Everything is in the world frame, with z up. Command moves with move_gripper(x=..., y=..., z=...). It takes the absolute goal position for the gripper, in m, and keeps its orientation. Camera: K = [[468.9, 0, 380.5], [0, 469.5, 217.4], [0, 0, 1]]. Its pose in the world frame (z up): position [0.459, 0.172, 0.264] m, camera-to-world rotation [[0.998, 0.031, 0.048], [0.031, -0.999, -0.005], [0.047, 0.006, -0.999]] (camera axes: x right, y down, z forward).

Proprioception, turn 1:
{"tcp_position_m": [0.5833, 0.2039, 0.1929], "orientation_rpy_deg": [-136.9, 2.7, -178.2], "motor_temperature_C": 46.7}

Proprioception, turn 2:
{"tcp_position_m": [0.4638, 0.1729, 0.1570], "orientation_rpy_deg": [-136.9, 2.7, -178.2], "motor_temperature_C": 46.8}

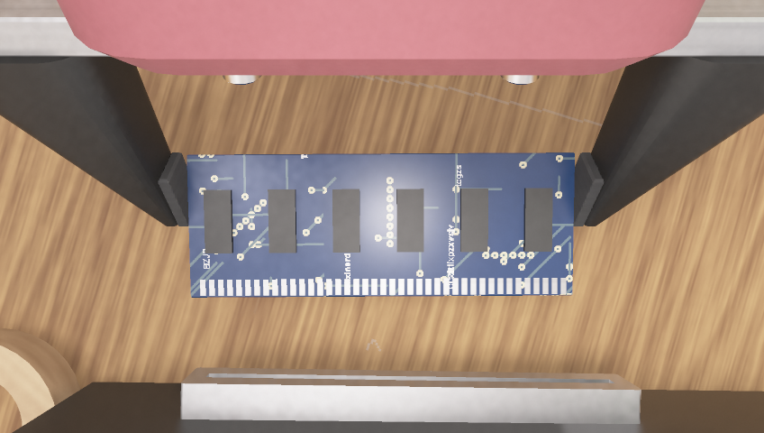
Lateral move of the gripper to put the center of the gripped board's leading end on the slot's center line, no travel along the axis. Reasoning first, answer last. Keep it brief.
Now at [0.4638, 0.1729, 0.1570]
Move by [0.0070, 0.0000, 0.0068]
x: 0.4638 + 0.0070 = 0.4708
y: 0.1729 + 0.0000 = 0.1729
z: 0.1570 + 0.0068 = 0.1638
=> move_gripper(x=0.4708, y=0.1729, z=0.1638)

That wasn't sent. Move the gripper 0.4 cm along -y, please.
move_gripper(x=0.4638, y=0.1689, z=0.1570)

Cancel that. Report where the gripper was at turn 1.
[0.5833, 0.2039, 0.1929]
